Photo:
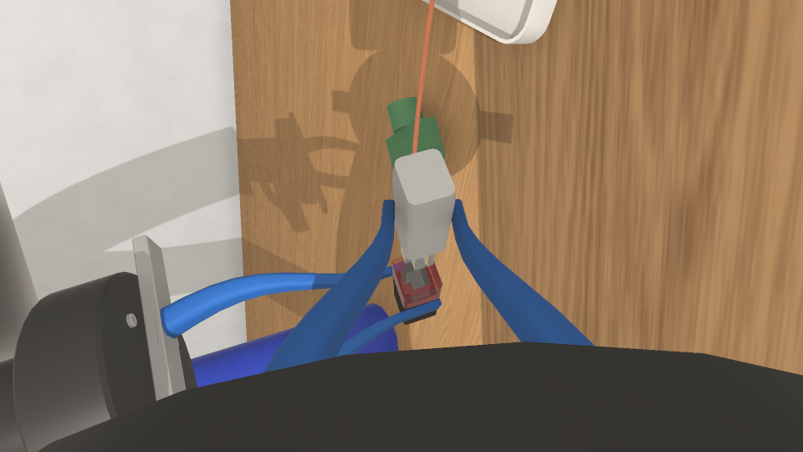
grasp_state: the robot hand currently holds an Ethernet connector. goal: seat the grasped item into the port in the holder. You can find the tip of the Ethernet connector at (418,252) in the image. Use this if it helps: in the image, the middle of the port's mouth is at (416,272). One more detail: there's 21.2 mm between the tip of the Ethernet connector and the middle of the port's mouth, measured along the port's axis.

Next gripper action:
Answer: It's lined up and straight, so slide it straight in.
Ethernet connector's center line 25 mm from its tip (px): (420,221)
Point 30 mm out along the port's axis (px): (418,242)
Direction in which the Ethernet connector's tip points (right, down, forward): [0.00, 0.42, 0.91]
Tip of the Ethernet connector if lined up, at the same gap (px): (418,252)
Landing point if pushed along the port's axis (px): (417,272)
